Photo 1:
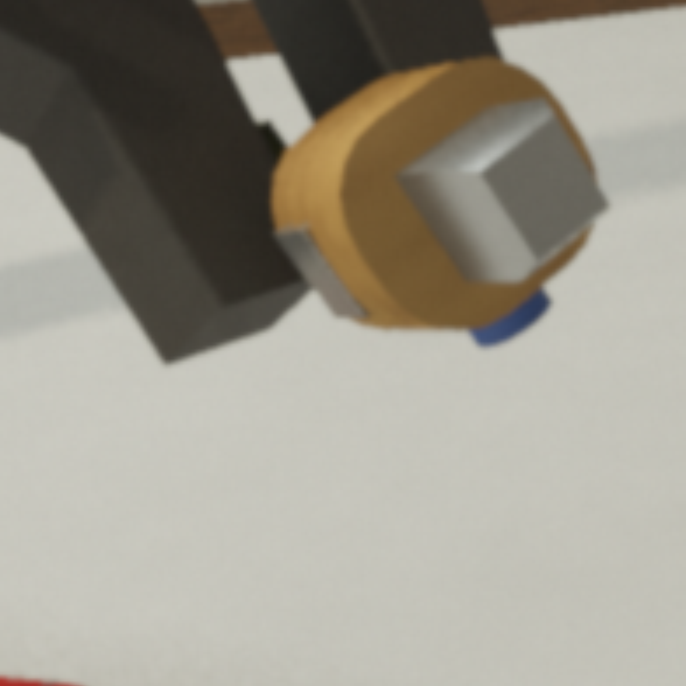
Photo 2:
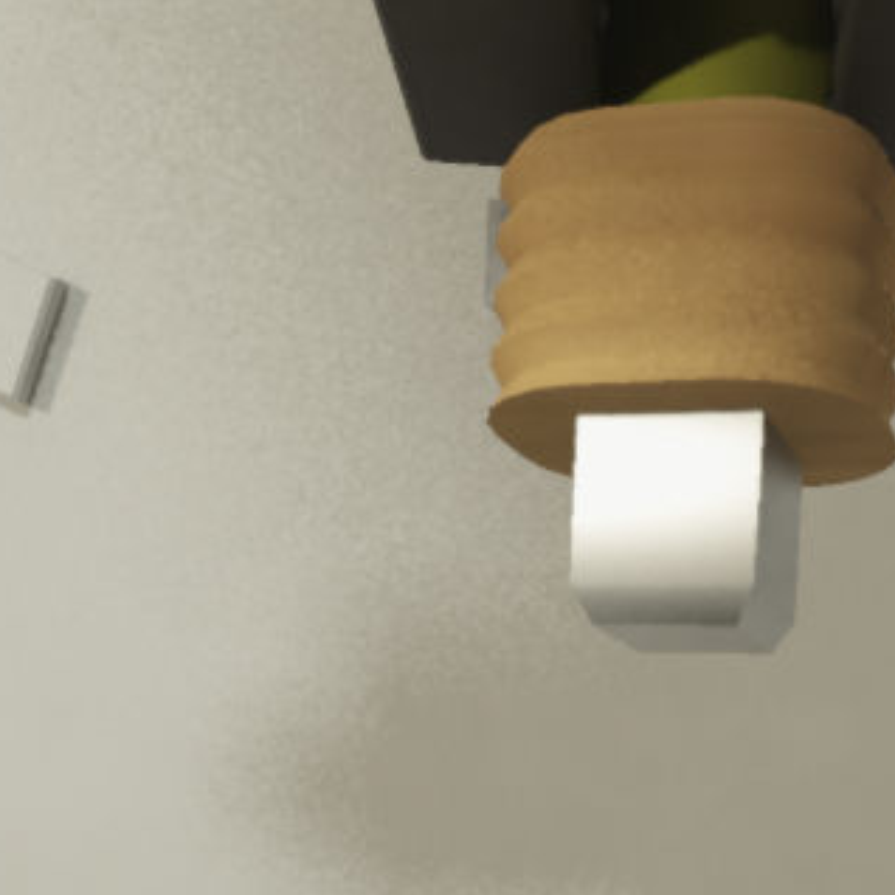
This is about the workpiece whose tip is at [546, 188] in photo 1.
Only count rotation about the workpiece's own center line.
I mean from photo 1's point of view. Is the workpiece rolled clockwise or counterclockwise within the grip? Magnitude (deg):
17° counterclockwise
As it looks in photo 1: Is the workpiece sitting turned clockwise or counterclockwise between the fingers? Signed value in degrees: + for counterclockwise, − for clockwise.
17
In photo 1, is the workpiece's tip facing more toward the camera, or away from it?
toward
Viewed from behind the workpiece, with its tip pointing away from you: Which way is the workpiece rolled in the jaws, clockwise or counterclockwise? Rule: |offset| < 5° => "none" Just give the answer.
clockwise
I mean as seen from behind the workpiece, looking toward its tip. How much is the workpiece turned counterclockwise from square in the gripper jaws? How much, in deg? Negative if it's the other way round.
-17
